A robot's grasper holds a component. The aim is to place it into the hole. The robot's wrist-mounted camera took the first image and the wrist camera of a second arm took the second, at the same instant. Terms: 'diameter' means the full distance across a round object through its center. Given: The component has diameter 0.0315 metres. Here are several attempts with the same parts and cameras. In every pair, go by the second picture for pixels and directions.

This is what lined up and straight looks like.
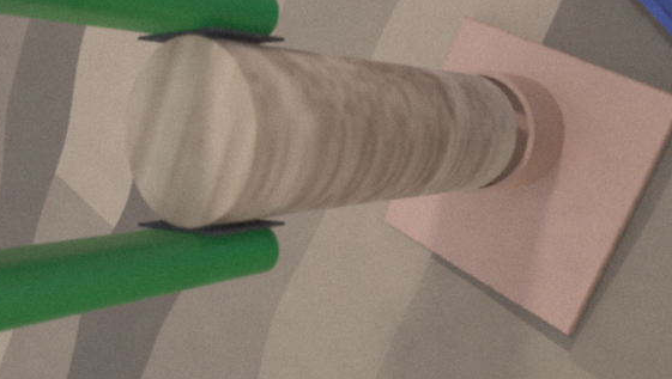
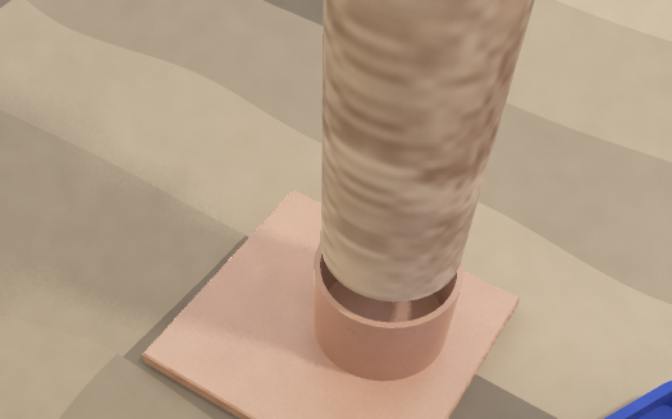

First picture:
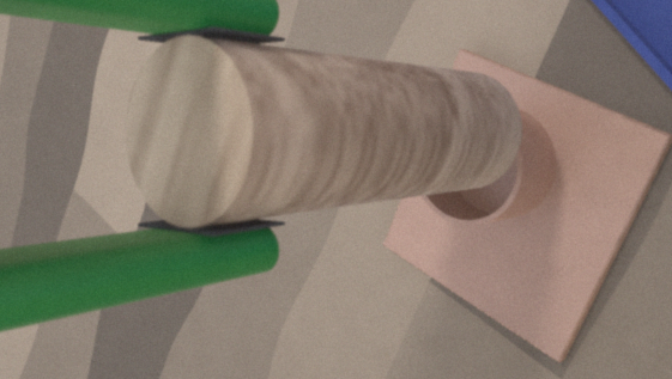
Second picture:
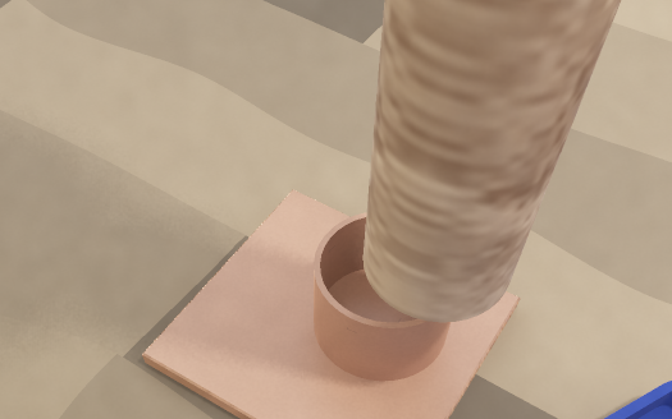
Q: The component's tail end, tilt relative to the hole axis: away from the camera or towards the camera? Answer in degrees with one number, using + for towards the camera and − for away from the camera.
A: 1
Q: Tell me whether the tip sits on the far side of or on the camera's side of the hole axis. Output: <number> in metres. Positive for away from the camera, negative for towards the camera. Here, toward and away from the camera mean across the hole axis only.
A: -0.006
